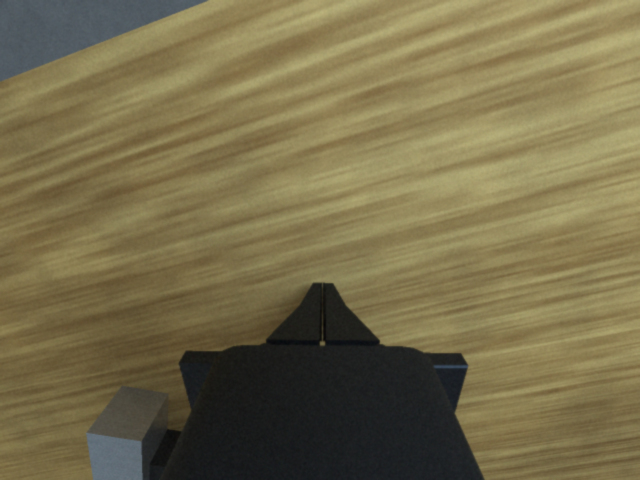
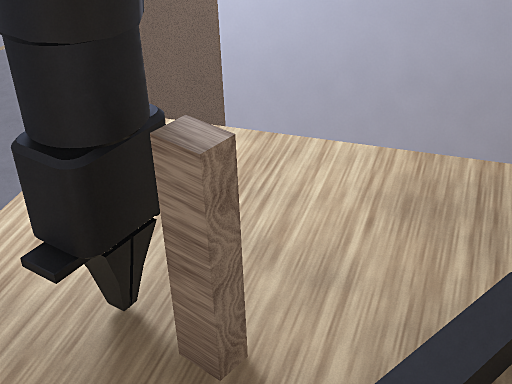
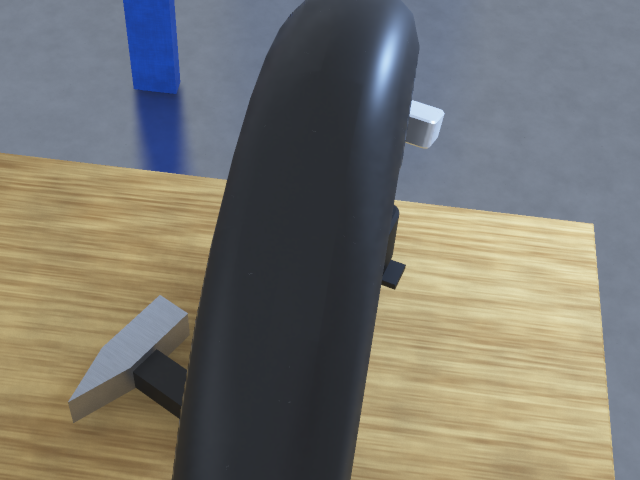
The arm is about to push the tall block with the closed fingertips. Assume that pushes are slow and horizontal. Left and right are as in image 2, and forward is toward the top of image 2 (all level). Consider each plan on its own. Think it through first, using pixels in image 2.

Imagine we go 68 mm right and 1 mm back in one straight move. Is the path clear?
Path of the gripper's tip: [122, 303] to [247, 300]
Height above the table: 5 mm to 5 mm
After 26 mm, the body of the gripper hits the tall block at [185, 135].
Answer: No

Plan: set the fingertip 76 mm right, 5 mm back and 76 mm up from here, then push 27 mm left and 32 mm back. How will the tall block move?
Center of mass: [204, 256]
Path: [259, 186] to [196, 227]
The push is 81 mm up, and the edge of the base is 10 mm past the center of mass.
Tipping takes table friction over about 0.1, and most tables have more.
Answer: It starts to tip over.
